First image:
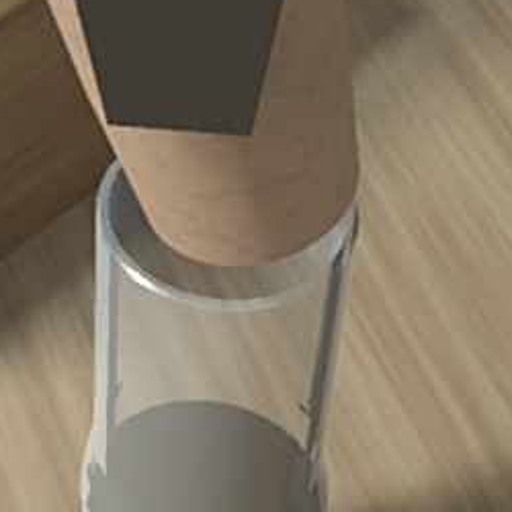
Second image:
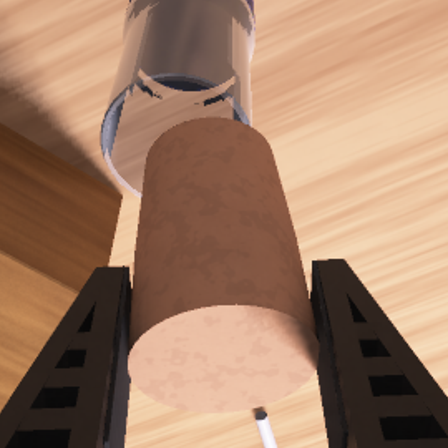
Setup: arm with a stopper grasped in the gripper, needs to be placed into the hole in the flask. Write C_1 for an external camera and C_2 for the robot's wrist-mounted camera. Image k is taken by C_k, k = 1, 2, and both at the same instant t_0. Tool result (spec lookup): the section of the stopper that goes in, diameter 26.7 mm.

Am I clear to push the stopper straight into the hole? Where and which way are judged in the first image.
No. Swing the stopper's rear end 13.5° right and 3.9° away from the camera, pivoting on its tip. Shift the stopper 2.2 mm left and 6.9 mm away from the camera. Then push it straight in.
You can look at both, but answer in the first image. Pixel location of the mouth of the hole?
[227, 207]
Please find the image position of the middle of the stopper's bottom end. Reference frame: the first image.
[249, 179]
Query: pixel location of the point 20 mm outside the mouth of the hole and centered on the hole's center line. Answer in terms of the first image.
[237, 82]
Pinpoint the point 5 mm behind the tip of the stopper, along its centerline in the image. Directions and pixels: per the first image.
[241, 149]
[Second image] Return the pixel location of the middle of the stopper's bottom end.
[210, 166]
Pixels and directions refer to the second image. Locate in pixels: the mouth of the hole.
[176, 144]
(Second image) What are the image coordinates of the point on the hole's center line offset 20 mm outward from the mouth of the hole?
[170, 199]
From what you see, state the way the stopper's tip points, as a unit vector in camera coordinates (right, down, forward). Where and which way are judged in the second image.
[-0.08, -0.71, 0.70]
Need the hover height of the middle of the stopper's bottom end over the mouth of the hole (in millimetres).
12.3
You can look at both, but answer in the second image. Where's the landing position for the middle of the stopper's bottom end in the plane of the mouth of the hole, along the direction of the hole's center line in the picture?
[211, 133]
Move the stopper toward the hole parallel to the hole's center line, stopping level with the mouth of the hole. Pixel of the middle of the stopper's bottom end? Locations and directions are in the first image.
[242, 254]
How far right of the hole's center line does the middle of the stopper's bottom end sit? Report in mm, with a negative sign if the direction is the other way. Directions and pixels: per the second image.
+6.6
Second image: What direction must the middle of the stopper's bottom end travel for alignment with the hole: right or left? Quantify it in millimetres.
6.6 mm left
